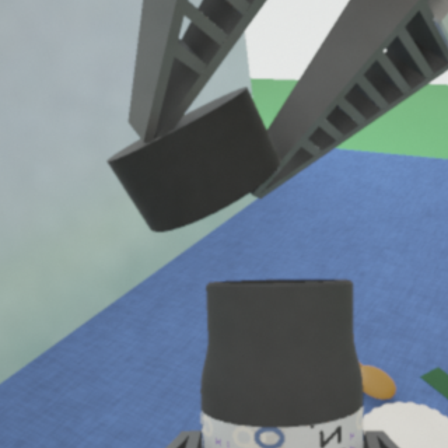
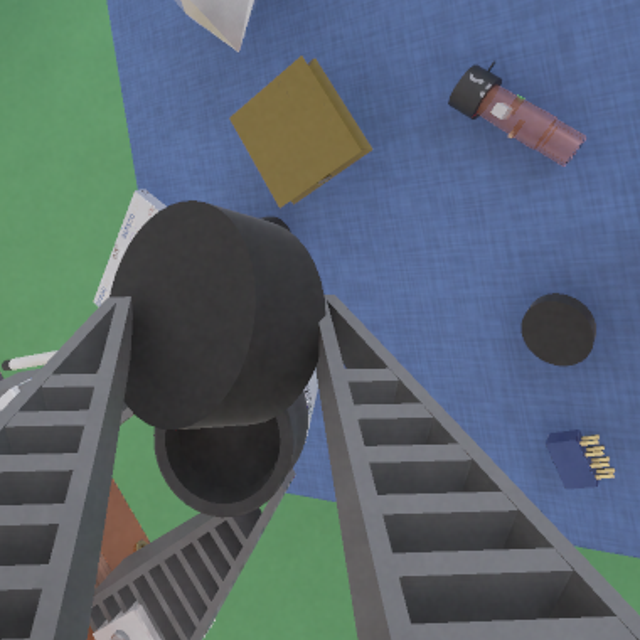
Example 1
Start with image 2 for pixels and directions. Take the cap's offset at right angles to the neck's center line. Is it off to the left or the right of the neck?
right
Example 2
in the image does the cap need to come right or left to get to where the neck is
left
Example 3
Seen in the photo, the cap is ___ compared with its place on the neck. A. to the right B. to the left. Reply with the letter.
A
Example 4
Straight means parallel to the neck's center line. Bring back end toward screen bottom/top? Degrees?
Toward screen bottom, 6°
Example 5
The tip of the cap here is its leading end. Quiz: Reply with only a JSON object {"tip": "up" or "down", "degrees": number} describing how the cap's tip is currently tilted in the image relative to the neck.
{"tip": "down", "degrees": 6}
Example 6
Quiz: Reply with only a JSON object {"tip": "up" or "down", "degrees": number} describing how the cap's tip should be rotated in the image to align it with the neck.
{"tip": "up", "degrees": 6}
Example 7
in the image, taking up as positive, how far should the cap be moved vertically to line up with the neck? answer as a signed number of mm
-21.3 mm
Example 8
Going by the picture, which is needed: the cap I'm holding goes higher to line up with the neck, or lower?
lower
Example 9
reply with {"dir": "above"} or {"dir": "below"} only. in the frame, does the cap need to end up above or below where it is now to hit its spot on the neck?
{"dir": "below"}
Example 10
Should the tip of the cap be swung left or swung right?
It should be swung left.
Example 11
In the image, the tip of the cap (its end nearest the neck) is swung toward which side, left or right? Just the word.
right
